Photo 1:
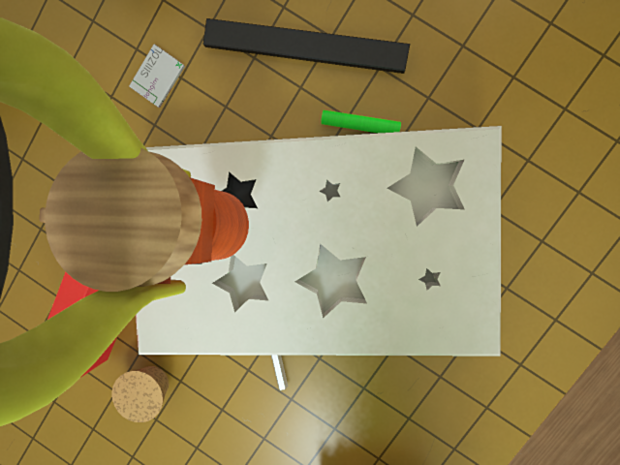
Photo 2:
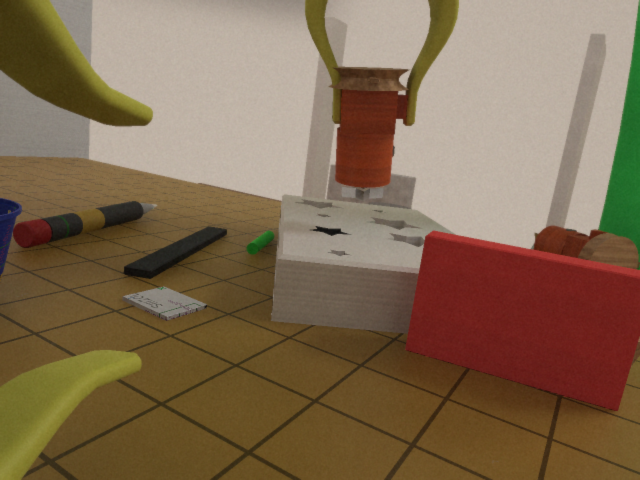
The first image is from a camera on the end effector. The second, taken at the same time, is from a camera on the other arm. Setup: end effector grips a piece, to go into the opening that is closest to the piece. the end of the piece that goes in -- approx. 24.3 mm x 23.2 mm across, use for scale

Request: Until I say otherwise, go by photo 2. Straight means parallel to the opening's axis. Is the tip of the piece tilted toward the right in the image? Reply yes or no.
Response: yes

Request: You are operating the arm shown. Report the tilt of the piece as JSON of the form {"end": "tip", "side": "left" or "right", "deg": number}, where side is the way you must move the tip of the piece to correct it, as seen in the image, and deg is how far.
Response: {"end": "tip", "side": "left", "deg": 5}

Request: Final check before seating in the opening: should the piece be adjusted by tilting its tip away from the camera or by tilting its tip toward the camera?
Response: It should be adjusted by tilting its tip 9° toward the camera.

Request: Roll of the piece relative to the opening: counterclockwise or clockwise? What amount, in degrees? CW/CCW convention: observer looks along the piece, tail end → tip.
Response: 4° clockwise

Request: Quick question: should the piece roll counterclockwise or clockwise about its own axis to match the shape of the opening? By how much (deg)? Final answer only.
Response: 4° counterclockwise

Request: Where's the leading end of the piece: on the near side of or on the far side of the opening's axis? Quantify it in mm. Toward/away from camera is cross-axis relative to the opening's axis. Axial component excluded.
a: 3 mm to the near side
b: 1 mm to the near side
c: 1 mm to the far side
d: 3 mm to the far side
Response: d

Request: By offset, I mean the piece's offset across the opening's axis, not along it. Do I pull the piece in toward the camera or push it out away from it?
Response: Pull it in toward the camera, 3 mm.

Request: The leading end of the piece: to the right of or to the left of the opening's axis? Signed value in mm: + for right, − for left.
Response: 16

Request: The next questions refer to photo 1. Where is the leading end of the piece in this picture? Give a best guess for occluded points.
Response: x=226, y=226

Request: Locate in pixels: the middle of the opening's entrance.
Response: x=237, y=194

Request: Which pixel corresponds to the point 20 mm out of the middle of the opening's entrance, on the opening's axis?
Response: x=225, y=193

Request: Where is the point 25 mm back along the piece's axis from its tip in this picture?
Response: x=198, y=223

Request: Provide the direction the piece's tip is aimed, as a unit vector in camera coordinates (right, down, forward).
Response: [0.24, 0.02, 0.97]

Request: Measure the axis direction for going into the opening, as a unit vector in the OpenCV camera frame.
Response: [0.10, -0.08, 0.99]

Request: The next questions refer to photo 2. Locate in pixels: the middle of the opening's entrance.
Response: x=329, y=230

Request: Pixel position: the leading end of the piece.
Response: x=361, y=195

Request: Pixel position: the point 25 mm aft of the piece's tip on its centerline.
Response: x=364, y=153

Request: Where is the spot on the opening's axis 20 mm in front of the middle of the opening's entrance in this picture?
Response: x=333, y=198

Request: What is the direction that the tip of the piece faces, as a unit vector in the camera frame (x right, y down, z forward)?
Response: [-0.03, 0.93, 0.36]

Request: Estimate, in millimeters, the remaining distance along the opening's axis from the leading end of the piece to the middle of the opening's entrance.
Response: 23 mm

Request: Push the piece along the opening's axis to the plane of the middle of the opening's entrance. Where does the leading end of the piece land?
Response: x=356, y=233

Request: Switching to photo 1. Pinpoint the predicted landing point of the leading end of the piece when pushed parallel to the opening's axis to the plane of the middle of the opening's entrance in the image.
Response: x=240, y=223
